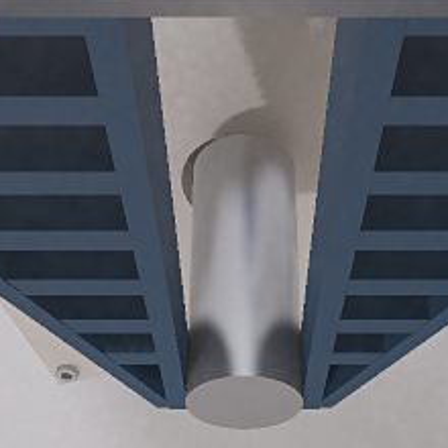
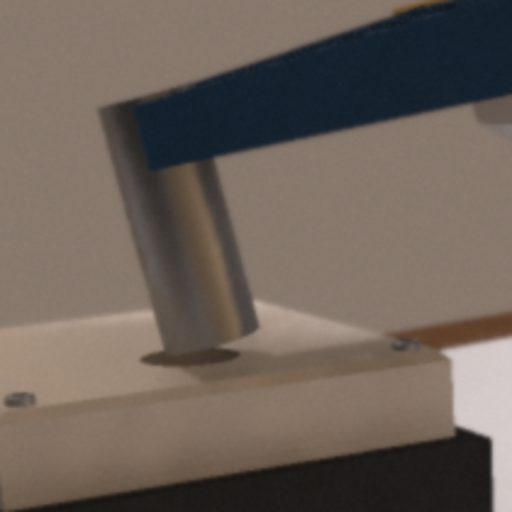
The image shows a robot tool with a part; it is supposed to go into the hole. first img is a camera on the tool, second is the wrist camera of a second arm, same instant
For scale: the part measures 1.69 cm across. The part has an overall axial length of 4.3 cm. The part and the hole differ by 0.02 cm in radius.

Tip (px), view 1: (244, 173)
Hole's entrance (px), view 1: (231, 181)
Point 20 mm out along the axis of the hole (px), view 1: (235, 259)
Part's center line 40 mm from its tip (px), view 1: (244, 386)
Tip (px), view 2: (212, 339)
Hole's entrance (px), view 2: (190, 356)
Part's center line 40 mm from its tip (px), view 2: (149, 111)
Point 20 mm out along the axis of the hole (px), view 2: (183, 241)
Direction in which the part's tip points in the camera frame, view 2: [0.26, 0.96, 0.13]
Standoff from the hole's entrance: 3 mm
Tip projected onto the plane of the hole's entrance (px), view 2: (213, 357)
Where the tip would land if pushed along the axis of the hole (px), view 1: (243, 162)

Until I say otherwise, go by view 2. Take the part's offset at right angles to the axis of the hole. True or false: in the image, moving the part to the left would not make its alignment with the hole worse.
True

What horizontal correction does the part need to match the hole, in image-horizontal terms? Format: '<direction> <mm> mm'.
left 4 mm

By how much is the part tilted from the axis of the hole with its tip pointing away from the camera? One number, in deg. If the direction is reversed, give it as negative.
-1

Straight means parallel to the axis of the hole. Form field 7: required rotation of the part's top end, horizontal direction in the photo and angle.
Right, 12°

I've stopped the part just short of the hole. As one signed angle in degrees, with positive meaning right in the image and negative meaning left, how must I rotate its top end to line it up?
12°

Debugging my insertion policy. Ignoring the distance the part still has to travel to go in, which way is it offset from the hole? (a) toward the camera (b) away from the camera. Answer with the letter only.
a

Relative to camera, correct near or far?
Far
